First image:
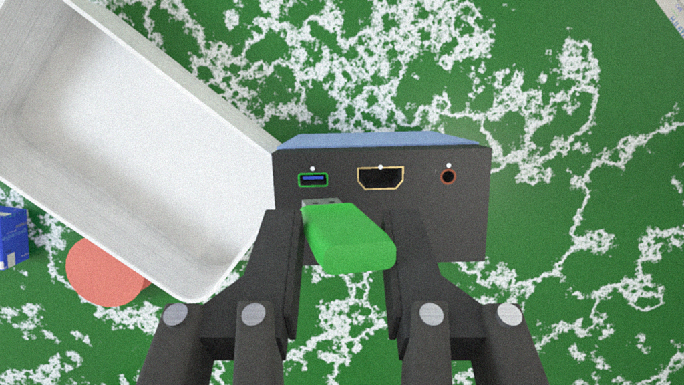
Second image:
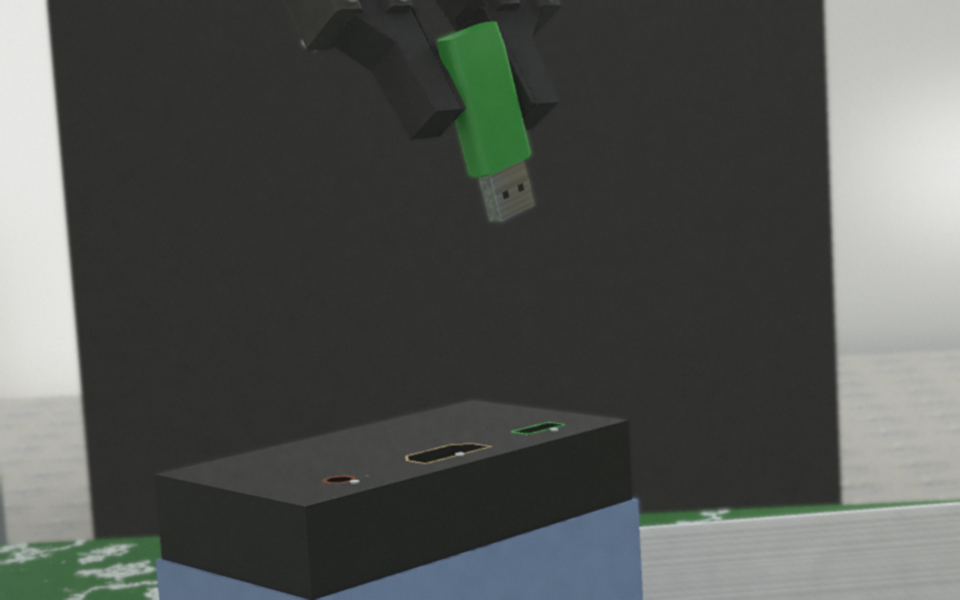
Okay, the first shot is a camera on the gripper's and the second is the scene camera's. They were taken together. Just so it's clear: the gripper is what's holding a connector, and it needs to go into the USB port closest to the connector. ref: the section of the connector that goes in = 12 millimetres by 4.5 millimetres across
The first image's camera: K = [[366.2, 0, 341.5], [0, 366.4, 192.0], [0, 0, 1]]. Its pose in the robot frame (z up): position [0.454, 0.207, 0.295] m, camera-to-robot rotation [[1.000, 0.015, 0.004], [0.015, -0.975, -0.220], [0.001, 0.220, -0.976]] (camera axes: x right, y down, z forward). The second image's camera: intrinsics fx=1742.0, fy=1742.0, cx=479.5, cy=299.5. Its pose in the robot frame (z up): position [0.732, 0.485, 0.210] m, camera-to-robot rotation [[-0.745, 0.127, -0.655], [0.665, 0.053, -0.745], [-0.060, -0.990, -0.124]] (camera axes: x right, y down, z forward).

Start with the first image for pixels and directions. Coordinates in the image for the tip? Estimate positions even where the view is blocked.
(320, 205)

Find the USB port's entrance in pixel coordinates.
(313, 180)

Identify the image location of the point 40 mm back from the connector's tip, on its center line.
(353, 248)

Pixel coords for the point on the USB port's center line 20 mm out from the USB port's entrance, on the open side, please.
(309, 188)

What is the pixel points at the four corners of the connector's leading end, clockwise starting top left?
(301, 199), (337, 197), (337, 210), (302, 212)

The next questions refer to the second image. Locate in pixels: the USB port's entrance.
(538, 428)

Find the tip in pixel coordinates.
(512, 213)

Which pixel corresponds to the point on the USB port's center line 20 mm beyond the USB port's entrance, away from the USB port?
(533, 348)

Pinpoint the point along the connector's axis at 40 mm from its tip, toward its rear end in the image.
(472, 53)

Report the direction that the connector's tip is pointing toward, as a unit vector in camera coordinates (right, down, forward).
[0.24, 0.93, 0.28]

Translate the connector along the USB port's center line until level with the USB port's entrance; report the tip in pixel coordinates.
(525, 433)

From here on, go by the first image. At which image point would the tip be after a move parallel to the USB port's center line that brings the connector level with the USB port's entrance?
(326, 176)

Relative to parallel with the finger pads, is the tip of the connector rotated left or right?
left

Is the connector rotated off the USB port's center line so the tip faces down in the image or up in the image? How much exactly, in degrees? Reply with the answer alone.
0°

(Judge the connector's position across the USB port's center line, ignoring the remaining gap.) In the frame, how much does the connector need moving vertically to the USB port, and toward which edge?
2 mm, toward the bottom edge

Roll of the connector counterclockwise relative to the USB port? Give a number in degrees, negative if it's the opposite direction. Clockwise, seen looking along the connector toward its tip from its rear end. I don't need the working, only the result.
-1

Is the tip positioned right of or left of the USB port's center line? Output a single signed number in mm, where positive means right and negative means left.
6

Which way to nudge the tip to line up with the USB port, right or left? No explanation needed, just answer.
left
